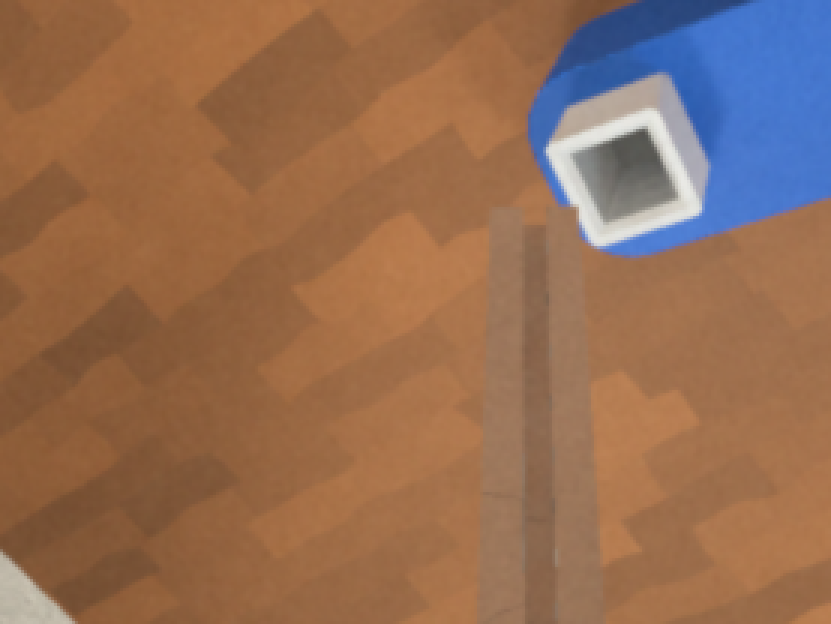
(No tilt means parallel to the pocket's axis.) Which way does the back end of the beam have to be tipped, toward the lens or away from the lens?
Toward the lens

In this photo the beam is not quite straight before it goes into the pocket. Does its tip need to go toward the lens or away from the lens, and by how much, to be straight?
Away from the lens, 7.4°

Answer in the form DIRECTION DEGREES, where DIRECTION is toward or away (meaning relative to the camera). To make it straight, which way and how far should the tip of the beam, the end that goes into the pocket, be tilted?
away 7.4

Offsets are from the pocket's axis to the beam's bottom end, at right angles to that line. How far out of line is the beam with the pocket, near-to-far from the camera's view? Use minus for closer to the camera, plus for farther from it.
-3 mm

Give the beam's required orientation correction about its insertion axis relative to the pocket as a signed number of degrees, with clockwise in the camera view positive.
-26.3°

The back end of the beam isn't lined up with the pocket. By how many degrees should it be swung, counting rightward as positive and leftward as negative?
-15.3°

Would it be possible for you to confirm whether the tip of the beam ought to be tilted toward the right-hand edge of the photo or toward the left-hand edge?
It ought to be tilted toward the right-hand edge.

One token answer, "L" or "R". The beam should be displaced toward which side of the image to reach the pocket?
R

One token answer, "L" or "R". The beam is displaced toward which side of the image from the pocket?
L
